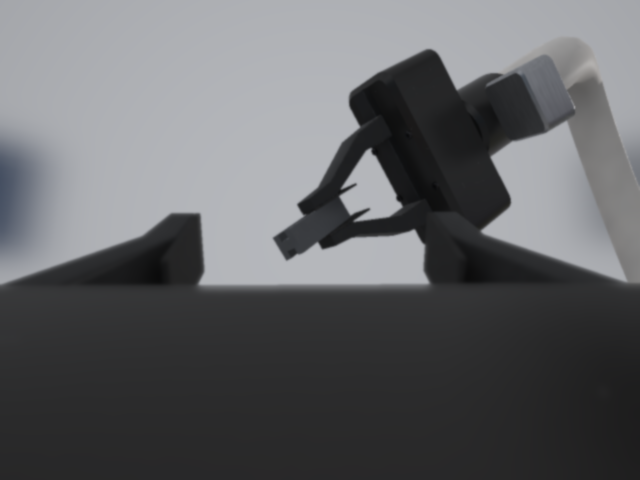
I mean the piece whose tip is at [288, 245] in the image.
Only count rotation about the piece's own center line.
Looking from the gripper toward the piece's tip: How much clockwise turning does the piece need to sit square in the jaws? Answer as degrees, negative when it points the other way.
-2
